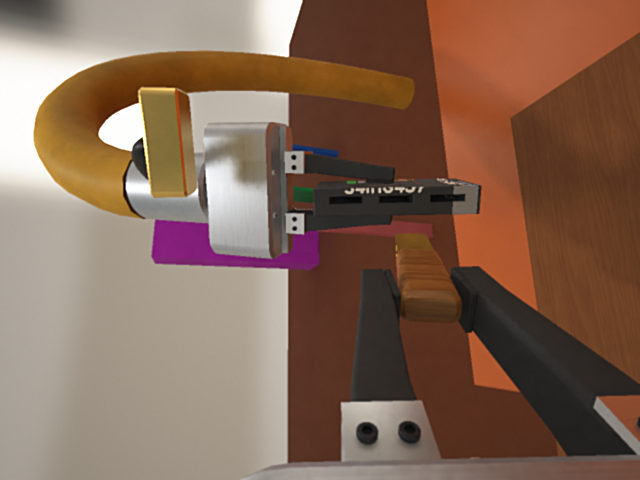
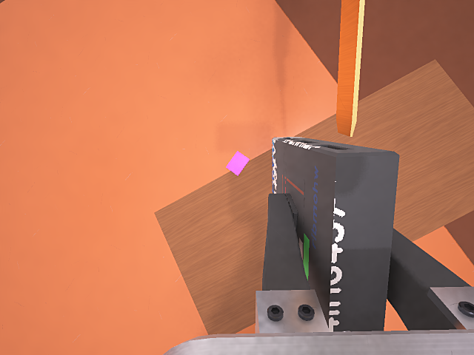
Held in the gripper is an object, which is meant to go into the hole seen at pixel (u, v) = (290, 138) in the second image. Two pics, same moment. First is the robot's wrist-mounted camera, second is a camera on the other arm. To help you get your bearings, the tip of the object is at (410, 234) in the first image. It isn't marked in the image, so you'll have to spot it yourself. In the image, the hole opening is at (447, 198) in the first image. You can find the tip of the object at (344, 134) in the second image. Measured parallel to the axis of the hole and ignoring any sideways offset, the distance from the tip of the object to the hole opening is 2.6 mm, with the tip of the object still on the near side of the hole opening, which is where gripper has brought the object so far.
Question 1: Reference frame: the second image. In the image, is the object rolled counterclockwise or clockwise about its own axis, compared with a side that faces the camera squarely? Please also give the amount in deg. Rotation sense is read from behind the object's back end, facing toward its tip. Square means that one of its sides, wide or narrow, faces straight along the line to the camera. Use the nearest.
24 deg counterclockwise
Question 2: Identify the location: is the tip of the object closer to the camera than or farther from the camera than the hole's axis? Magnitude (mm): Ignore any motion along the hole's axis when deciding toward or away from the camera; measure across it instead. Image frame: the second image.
16 mm closer
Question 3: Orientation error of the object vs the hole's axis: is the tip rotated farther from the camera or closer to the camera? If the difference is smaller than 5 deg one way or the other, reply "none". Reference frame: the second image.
farther
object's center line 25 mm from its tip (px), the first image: (412, 241)
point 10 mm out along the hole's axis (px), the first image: (451, 200)
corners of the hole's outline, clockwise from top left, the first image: (430, 194), (465, 194), (464, 201), (430, 202)
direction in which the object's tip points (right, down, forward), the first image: [0.19, -0.20, 0.96]
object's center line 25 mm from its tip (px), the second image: (347, 86)
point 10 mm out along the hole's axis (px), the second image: (290, 122)
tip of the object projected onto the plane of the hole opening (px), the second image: (344, 139)
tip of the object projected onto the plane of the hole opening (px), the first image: (409, 233)
